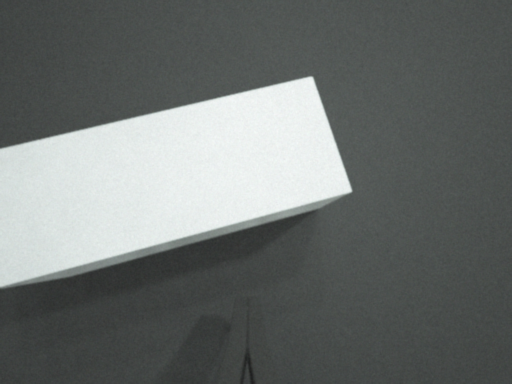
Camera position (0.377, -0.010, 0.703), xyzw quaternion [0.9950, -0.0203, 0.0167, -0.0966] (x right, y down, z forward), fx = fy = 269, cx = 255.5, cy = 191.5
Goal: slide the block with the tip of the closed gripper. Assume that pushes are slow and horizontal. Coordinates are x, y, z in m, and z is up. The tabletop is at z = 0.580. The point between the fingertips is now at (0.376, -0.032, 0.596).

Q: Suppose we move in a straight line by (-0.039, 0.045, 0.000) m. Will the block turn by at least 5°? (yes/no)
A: yes

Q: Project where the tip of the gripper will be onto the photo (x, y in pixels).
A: (144, 190)

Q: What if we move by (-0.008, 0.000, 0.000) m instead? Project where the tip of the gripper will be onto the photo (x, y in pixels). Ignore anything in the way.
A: (226, 306)

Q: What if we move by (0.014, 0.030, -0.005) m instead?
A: (278, 224)
